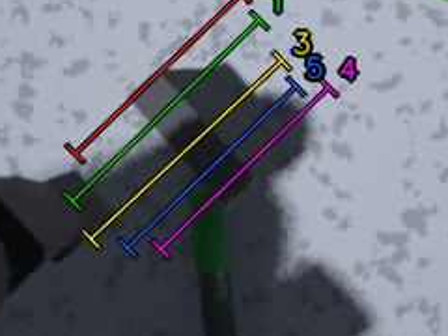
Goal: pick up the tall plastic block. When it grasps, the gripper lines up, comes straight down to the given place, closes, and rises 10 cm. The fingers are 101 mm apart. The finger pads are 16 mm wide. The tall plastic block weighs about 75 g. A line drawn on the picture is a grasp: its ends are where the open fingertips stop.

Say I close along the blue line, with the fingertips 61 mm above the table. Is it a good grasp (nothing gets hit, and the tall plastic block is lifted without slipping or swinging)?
Yes
